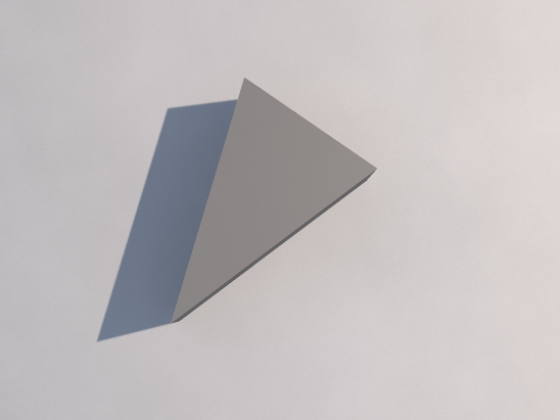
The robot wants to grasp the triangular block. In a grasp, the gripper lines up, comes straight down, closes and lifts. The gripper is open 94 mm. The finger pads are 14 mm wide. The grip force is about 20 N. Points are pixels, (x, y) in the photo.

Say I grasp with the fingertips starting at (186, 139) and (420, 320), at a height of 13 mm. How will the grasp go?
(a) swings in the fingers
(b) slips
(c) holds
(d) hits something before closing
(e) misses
c
